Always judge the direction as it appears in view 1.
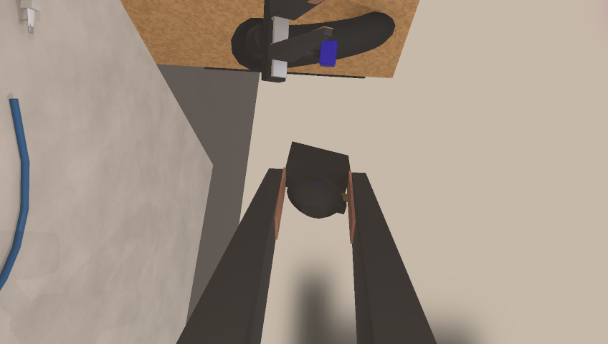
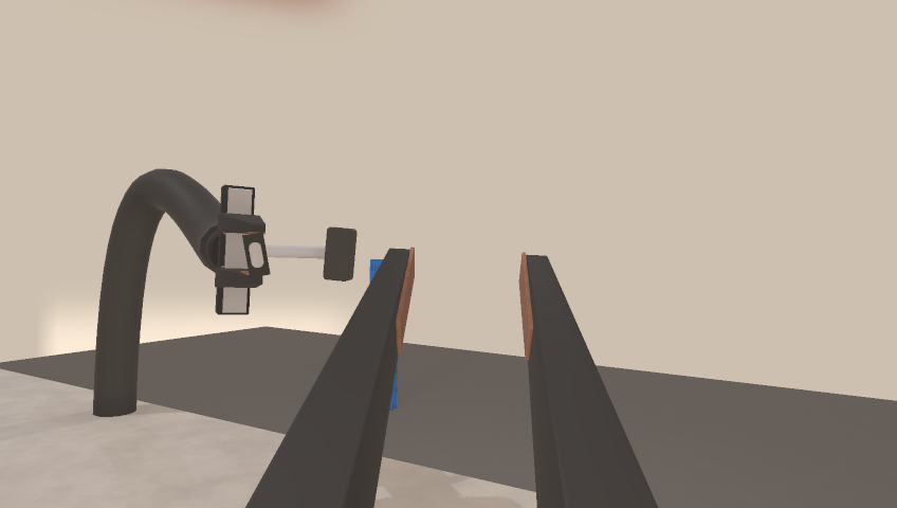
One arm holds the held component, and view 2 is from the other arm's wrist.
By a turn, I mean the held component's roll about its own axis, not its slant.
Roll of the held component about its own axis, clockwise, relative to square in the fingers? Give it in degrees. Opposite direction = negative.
12.3

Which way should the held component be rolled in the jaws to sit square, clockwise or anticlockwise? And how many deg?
12.3 deg anticlockwise
